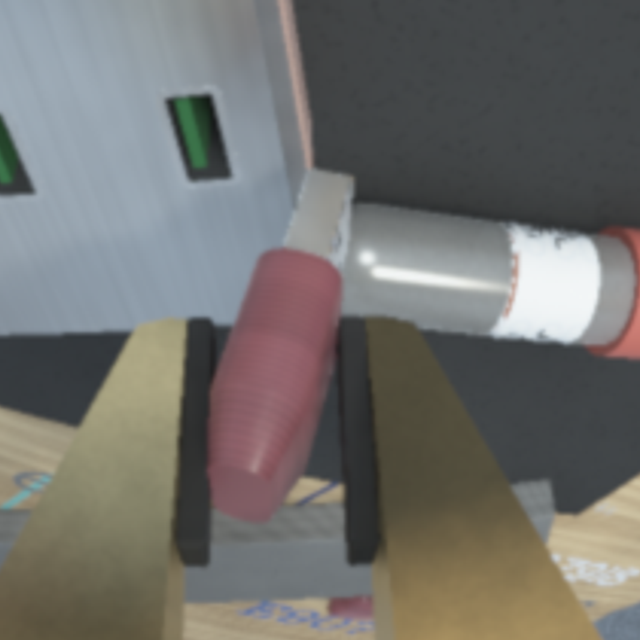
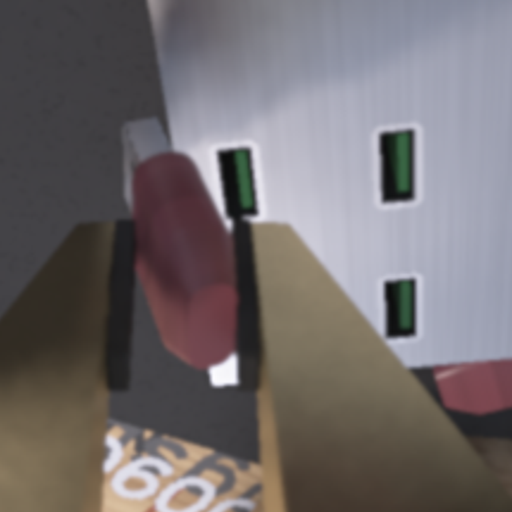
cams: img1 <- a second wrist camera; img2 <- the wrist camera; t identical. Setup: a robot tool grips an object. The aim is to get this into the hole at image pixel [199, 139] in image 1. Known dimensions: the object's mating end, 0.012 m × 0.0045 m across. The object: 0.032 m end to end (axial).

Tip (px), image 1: (328, 209)
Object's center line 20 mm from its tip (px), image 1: (278, 375)
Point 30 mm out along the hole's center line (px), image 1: (182, 406)
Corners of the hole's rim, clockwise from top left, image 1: (163, 97), (212, 92), (233, 178), (188, 182)
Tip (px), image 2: (140, 158)
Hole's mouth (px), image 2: (238, 183)
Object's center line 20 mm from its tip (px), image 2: (181, 255)
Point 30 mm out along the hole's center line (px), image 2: (249, 348)
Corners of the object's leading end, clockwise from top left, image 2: (121, 121), (156, 116), (158, 192), (125, 198)
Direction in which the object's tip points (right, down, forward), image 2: [-0.27, -0.56, 0.79]
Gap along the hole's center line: 3.4 mm
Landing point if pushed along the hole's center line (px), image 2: (141, 142)
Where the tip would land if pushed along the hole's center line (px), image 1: (327, 184)
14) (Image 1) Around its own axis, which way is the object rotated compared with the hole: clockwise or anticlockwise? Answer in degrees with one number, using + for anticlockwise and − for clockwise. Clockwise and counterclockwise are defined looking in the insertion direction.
-7
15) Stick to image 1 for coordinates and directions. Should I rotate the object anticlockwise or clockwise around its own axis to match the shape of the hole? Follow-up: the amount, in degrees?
7 deg anticlockwise
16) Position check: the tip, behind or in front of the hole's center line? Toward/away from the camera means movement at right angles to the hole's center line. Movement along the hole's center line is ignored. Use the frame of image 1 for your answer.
Behind
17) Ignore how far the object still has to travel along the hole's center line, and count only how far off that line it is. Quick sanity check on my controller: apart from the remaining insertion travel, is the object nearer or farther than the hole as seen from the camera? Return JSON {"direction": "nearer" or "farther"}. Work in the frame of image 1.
{"direction": "farther"}
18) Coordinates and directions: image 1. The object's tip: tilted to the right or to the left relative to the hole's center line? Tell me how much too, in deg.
15 deg right
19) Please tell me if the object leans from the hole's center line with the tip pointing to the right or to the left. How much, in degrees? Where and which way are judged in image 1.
15 deg right
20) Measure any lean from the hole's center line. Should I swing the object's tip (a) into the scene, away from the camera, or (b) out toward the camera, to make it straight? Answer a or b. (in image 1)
a
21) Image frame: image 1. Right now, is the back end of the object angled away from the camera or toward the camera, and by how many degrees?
Away from the camera, 2 degrees
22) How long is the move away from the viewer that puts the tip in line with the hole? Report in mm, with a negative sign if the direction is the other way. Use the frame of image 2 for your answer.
7.1
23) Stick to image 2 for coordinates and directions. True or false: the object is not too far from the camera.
True
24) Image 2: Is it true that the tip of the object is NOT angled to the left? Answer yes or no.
no
